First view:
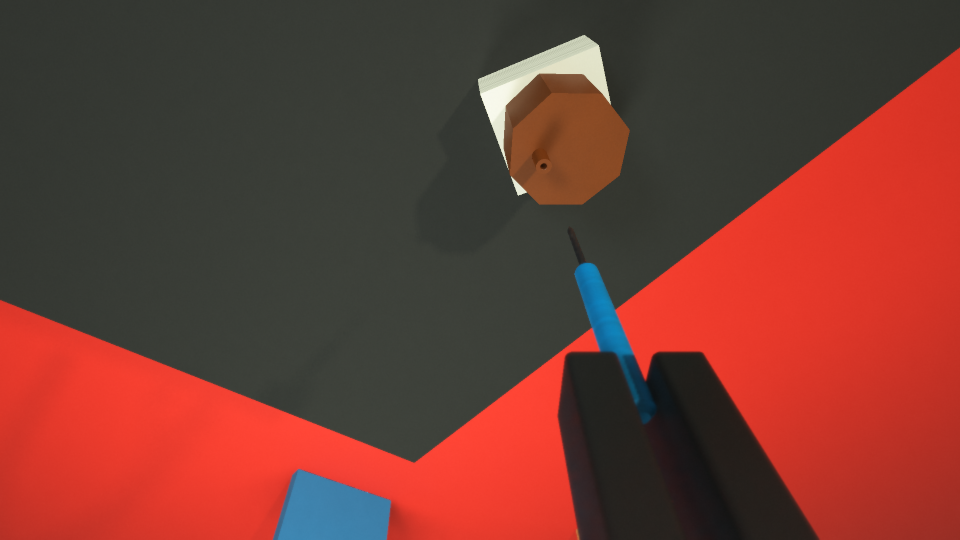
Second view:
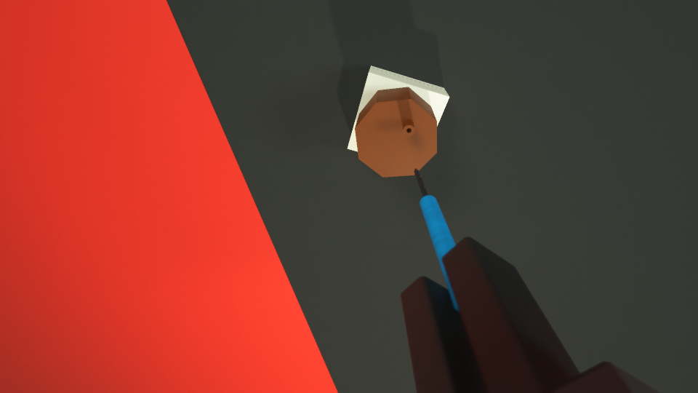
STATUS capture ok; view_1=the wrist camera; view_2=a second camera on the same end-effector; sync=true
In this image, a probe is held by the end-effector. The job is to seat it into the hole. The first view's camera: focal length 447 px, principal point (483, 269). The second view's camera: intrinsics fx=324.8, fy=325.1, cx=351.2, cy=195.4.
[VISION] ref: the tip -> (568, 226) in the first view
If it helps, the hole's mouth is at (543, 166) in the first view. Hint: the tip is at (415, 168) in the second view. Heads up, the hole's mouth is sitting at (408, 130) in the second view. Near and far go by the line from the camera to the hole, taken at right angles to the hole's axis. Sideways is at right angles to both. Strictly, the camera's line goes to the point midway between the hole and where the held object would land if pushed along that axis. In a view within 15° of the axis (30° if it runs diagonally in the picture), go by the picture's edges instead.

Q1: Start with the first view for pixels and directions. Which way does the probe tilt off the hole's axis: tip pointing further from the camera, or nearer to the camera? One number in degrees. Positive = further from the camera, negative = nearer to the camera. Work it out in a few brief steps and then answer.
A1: If it were straight, the probe would be seen about 34° from end-on
It's seen about 28° from end-on
Its tail end leans 34 - 28 = 6° nearer to the camera, so its tip points further from the camera
Final answer: 6
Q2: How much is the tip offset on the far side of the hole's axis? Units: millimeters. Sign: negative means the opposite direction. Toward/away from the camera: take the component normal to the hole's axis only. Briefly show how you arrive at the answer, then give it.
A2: The first view: tip at (568, 226), hole at (543, 166)
The second view: tip at (415, 168), hole at (408, 130)
Let g be the gap along the axis, d the offset away from the first view's camera, and s the offset to the right in the first view
s ≈ 0.3 mm
In the first view it looks 22.4 mm out along the axis: 0.43 g + 0.9 d = 22.4
In the second view it looks 18.1 mm out along the axis: 0.33 g - 0.38 d + 0.87 s = 18.1
Solving: g = 53.4 mm, d = -0.6 mm
Final answer: -0.6
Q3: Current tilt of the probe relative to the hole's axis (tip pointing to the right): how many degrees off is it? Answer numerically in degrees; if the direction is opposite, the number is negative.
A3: 1
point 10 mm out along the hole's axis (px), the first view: (547, 176)
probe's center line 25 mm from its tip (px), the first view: (582, 262)
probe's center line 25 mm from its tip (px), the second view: (425, 195)
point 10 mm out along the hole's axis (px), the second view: (409, 136)
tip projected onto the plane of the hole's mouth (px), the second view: (409, 131)
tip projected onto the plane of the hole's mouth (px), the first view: (544, 164)
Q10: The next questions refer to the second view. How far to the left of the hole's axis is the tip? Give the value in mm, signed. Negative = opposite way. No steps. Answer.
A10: -0.5
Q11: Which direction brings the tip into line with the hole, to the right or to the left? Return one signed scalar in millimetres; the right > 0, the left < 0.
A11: -0.5
